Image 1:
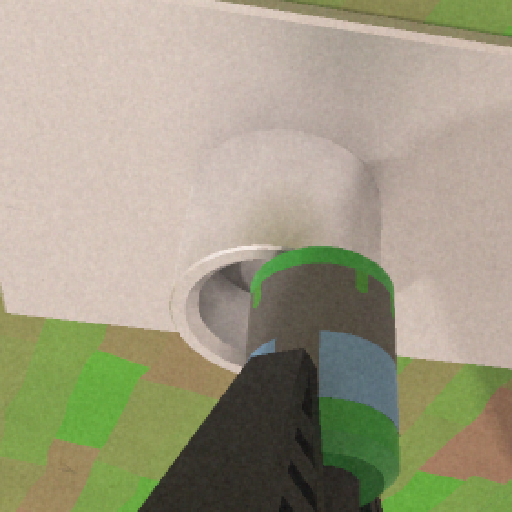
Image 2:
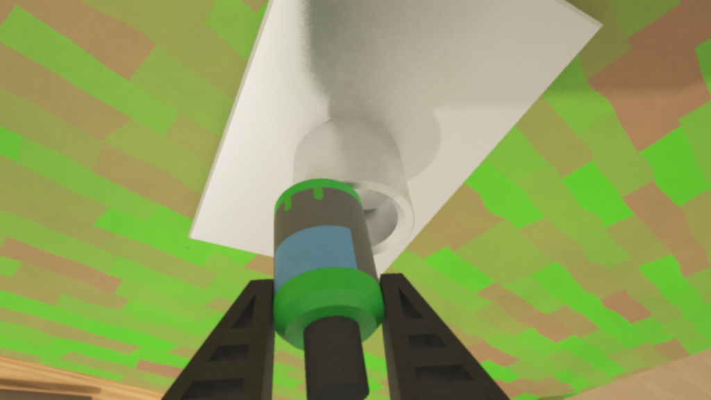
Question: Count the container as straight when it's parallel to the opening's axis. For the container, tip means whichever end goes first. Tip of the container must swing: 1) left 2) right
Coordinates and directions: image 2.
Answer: 2
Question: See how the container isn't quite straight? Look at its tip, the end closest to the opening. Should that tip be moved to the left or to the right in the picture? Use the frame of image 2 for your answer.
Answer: Right
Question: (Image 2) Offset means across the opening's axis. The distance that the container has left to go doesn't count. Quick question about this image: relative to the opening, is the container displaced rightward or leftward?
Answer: It's displaced leftward.
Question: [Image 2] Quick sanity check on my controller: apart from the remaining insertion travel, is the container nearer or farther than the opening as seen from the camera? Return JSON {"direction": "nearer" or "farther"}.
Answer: {"direction": "nearer"}
